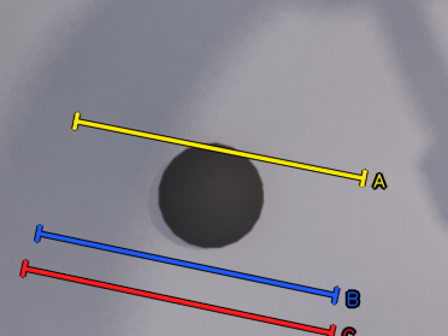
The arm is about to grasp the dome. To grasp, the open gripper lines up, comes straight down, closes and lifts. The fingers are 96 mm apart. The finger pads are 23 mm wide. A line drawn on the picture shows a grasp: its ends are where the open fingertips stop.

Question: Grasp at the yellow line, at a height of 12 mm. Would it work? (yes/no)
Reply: no
